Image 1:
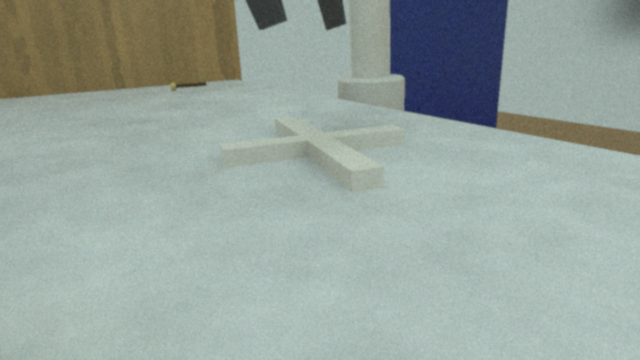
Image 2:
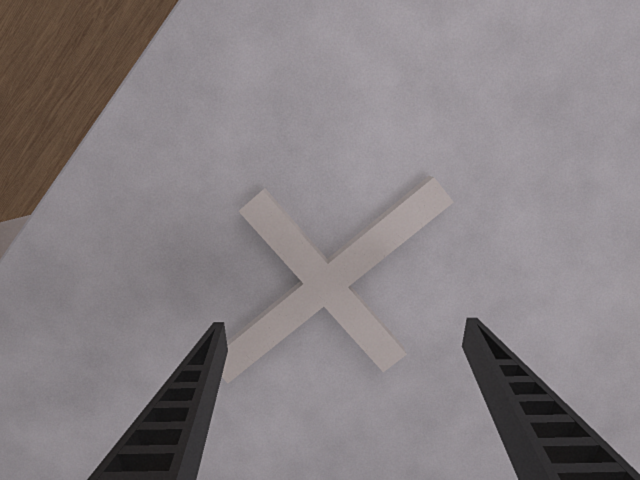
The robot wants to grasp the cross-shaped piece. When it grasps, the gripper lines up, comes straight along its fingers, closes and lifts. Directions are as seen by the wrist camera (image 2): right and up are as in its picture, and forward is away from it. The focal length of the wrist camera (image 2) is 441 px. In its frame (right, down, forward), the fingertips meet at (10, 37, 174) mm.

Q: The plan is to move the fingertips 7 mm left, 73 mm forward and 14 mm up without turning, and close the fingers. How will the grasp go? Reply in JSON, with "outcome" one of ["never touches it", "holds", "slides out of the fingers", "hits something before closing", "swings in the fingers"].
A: {"outcome": "holds"}

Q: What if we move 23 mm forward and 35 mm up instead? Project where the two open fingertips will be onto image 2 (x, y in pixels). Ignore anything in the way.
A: (237, 246) and (447, 243)

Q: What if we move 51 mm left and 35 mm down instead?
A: (96, 425) and (334, 420)

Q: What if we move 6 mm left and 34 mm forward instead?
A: (227, 320) and (426, 317)
